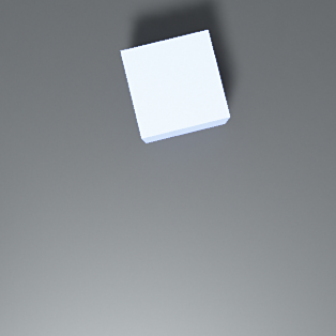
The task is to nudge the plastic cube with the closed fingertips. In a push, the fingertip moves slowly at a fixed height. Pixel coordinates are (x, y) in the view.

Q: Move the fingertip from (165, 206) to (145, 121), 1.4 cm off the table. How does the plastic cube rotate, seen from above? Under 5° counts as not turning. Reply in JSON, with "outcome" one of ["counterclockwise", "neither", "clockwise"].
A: {"outcome": "clockwise"}
